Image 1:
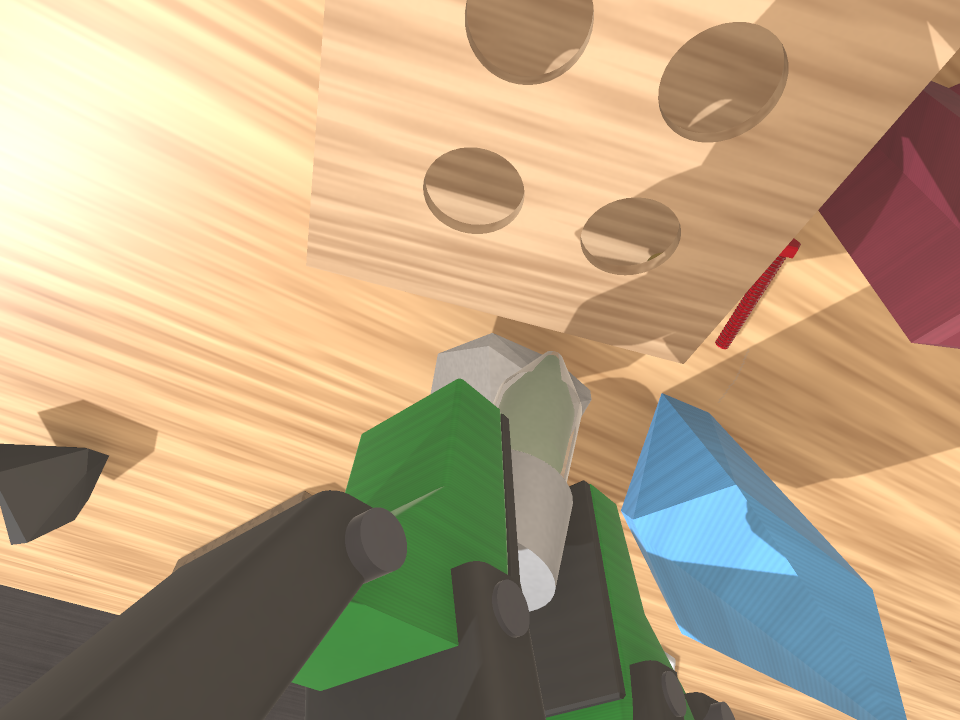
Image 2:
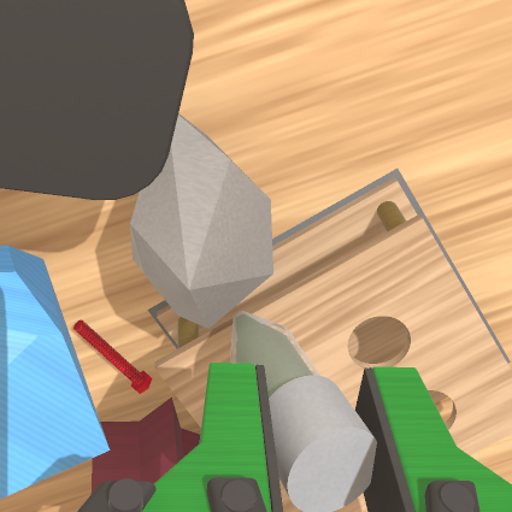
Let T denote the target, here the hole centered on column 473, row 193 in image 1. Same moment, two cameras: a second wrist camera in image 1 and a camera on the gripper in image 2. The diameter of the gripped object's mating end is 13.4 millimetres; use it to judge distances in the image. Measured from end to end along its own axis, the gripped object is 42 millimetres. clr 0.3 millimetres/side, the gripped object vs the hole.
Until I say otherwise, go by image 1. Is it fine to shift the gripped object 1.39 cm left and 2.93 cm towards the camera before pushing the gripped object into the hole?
Not yet. Swing the gripped object's rear end 11° right and 11° away from the camera, pivoting on its tip. Then make that move, and guide it straight in.
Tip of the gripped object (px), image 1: x=552, y=358
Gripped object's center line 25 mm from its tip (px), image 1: x=519, y=467
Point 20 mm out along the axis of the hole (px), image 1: x=456, y=295
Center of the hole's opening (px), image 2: x=379, y=343
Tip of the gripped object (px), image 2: x=240, y=318
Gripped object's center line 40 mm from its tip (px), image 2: x=329, y=462
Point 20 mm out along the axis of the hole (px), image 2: x=406, y=409
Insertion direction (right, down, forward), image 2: [-0.06, -0.29, 0.95]
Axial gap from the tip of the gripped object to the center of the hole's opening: 0.37 cm
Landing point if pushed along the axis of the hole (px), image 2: x=239, y=307
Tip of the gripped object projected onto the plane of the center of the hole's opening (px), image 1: x=553, y=342
